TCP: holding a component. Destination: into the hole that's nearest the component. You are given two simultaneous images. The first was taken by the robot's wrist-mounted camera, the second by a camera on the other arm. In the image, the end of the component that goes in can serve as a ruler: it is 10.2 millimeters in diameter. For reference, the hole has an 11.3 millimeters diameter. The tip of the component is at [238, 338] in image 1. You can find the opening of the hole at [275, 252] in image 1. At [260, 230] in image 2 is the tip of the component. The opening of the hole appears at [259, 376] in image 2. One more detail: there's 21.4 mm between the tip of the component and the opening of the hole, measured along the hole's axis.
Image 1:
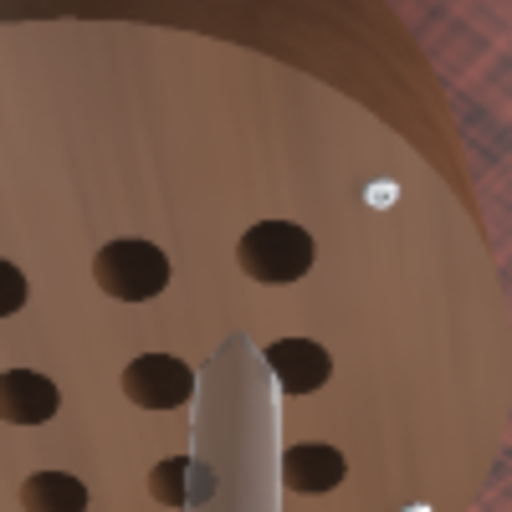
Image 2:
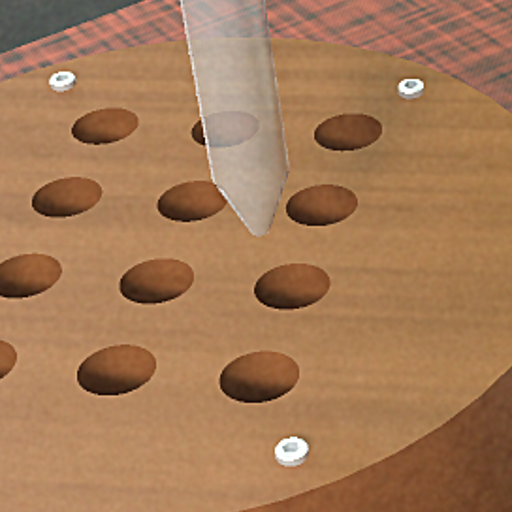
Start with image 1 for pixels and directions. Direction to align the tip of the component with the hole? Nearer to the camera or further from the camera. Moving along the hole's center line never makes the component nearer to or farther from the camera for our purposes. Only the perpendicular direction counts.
Further
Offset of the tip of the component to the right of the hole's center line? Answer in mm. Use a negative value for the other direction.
-5
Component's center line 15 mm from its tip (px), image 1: [235, 417]
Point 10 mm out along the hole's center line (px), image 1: [277, 294]
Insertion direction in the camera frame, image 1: [0.00, -0.52, 0.85]
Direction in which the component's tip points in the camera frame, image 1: [0.01, -0.52, 0.85]
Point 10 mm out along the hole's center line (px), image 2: [249, 320]
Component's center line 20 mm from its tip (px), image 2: [238, 99]
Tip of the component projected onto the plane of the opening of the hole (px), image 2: [281, 355]
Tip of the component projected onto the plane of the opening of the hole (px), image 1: [239, 245]
